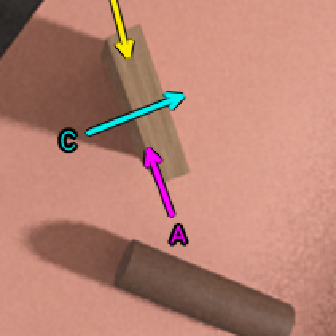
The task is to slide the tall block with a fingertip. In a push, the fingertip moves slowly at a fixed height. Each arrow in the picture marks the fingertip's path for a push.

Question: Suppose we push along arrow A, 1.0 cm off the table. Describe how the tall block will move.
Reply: It slides along with almost no turn.
